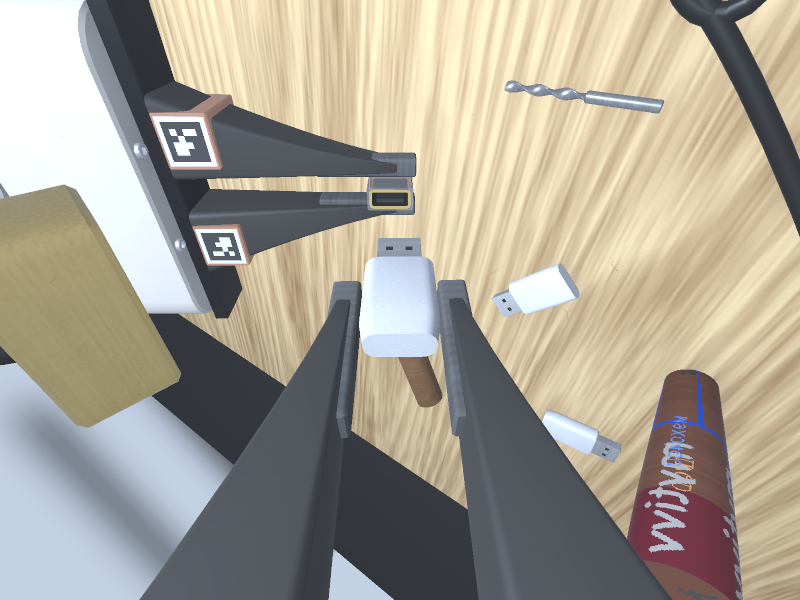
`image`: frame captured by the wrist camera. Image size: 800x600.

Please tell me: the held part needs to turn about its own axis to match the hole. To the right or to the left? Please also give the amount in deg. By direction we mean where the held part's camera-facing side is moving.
1.0° right
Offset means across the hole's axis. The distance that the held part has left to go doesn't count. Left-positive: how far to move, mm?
3.0 mm
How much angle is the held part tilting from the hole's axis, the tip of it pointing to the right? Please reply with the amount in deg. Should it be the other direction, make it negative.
0.2
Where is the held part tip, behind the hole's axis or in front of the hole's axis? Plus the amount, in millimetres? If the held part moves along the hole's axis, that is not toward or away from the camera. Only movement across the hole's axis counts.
0.1 mm behind
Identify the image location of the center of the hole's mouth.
[390, 199]
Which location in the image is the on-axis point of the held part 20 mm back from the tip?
[399, 286]
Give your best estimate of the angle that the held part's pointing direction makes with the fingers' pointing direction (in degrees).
2.3
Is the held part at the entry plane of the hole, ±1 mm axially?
no
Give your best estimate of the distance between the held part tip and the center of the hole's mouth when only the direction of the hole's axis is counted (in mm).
29.3
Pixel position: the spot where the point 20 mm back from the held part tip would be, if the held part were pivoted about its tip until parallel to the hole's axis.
[399, 286]
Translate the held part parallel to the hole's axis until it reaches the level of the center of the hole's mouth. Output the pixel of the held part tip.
[398, 199]
